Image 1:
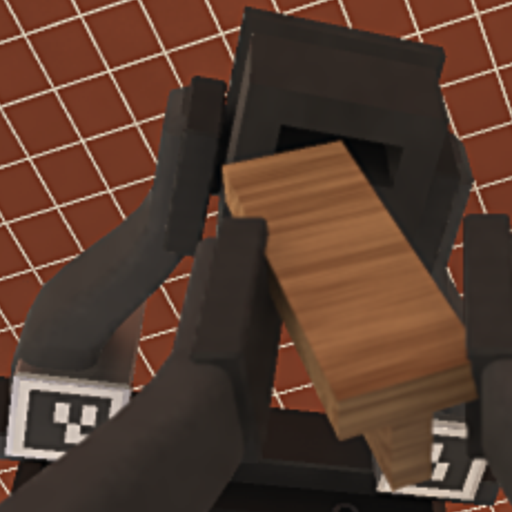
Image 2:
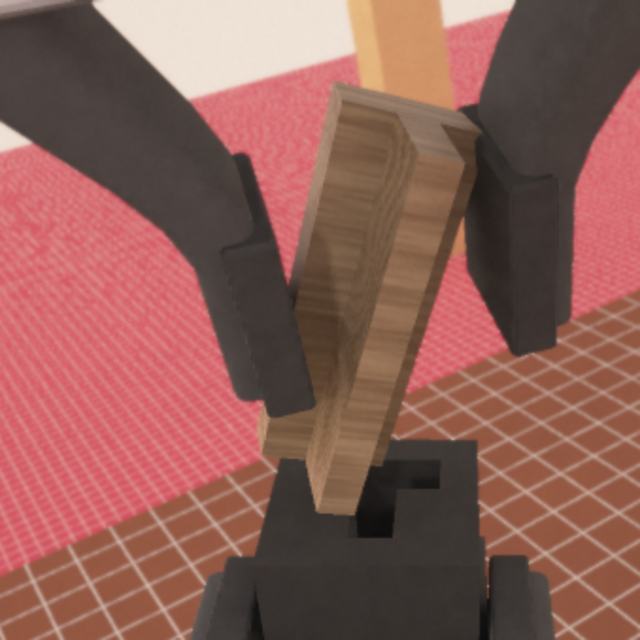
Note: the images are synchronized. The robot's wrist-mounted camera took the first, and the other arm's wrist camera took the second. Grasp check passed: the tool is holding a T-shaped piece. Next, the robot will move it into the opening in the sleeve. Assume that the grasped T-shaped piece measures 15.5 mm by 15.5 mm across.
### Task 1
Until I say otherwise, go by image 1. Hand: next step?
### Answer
Tilt the T-shaped piece's back end 17° left and 5° closer to the camera, pivoting on its tip. Roll it 15° clockwise, as seen from its back end. Move the T-shaped piece 5.8 mm right and 0.7 mm farther from the camera. Then guide it straight in.
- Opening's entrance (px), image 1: (329,189)
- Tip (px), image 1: (286,203)
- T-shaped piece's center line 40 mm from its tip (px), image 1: (400,411)
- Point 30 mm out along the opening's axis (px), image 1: (339,322)
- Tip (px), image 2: (325,472)
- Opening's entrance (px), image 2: (374,496)
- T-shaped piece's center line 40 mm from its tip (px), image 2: (413,160)
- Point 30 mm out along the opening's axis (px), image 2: (360,274)
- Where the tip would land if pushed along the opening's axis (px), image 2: (328,500)
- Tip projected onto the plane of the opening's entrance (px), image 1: (286,186)
